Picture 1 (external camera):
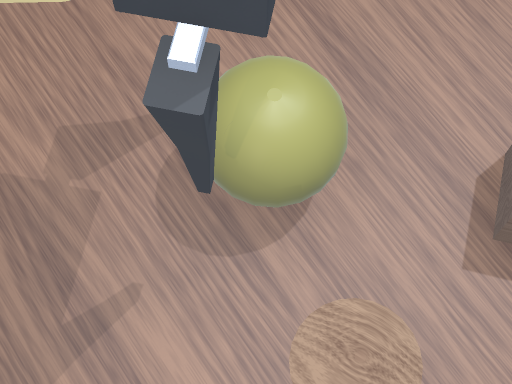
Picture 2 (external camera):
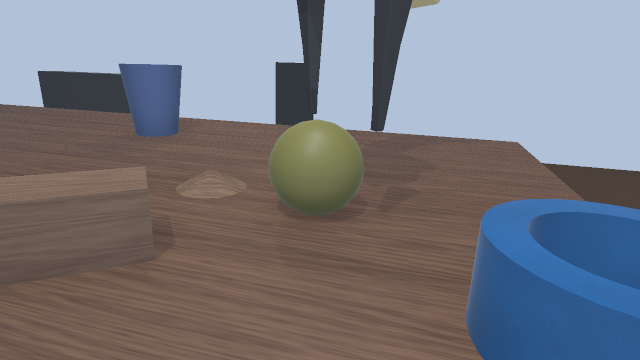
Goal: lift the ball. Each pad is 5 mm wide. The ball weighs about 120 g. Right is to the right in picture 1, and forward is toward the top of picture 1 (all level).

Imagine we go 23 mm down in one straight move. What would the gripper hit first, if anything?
Nothing
